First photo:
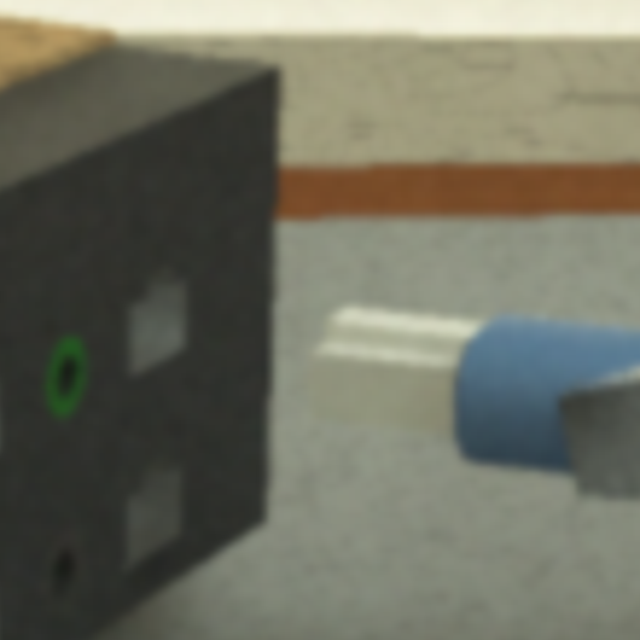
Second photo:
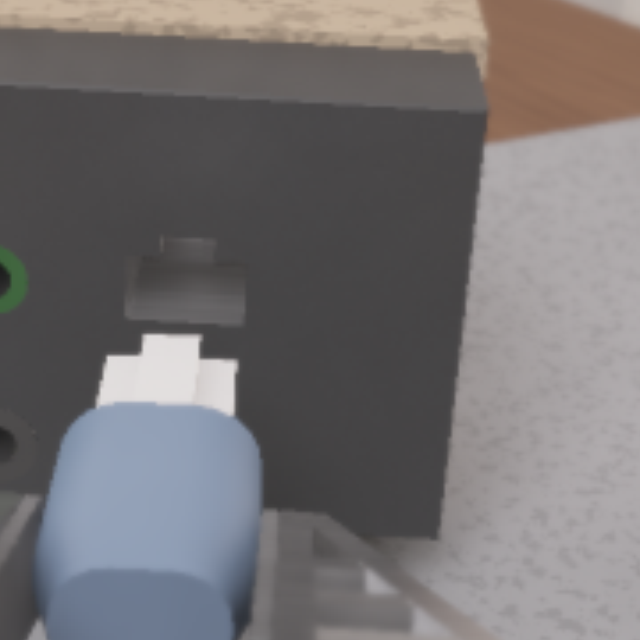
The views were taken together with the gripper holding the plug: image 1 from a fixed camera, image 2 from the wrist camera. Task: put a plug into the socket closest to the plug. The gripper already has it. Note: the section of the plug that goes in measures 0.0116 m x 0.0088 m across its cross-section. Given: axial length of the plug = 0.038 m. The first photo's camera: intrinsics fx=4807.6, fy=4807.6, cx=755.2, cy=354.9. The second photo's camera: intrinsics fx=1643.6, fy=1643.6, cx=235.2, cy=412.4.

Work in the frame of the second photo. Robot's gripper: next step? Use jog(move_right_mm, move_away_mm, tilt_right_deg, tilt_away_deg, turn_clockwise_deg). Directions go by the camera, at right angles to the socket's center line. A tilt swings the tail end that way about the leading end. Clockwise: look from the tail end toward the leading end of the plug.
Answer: jog(-0.5, -1.6, -2, 1, 0)
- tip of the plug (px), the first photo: (333, 369)
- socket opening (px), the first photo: (158, 327)
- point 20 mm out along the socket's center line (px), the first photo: (349, 355)
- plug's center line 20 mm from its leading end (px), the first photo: (531, 393)
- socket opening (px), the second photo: (185, 290)
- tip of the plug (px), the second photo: (171, 389)
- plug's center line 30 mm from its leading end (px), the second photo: (147, 566)
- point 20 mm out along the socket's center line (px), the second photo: (167, 381)
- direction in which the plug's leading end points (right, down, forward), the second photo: [0.02, -0.46, 0.89]
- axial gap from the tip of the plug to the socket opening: 18.2 mm
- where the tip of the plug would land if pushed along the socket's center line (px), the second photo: (187, 306)
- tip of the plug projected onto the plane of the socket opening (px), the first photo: (159, 343)
